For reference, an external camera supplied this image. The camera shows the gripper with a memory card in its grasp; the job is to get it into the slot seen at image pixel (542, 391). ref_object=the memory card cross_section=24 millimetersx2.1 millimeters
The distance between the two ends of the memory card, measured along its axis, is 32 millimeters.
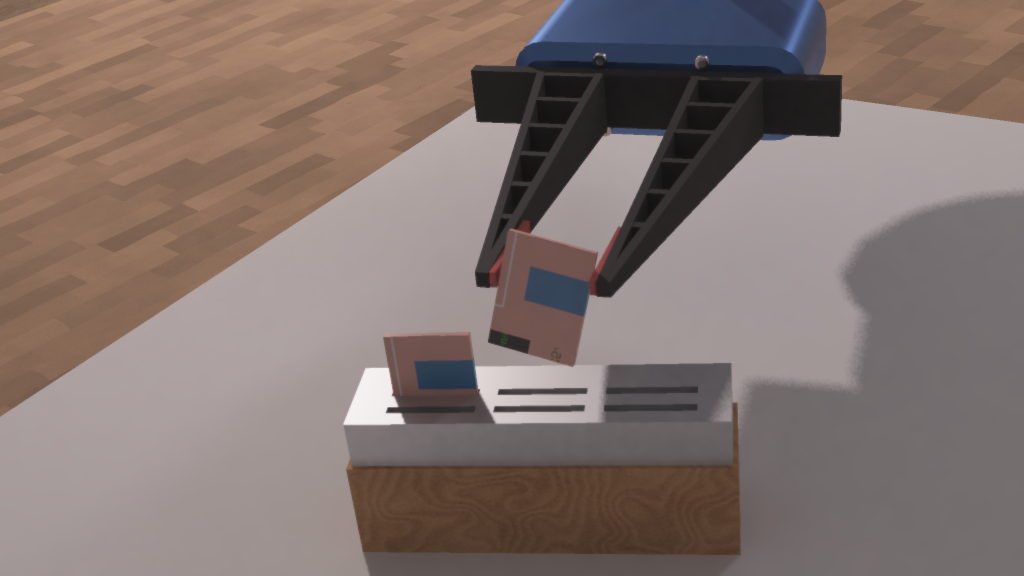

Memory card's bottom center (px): (531, 353)
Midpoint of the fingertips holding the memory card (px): (541, 284)
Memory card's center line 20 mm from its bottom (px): (544, 284)
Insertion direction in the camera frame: [0.10, 0.86, 0.49]
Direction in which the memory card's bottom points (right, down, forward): [-0.17, 0.92, 0.34]
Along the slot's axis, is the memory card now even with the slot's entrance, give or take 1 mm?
No
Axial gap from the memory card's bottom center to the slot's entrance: 0.017 m
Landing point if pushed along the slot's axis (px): (537, 407)
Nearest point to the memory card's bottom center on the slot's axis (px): (536, 337)
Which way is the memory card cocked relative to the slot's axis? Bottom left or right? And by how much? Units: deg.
Left, 16°
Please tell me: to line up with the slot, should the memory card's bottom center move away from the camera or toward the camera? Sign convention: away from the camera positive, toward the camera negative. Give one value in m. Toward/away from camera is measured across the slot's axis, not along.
0.008
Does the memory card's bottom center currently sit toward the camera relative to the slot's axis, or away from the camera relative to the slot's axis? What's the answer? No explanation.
Toward
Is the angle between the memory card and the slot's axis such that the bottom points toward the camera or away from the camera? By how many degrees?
Toward, 9°
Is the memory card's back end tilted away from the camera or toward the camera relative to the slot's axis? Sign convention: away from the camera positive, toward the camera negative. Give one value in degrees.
9
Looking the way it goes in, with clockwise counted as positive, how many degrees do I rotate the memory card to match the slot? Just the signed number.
-11
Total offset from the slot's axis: 0.008 m
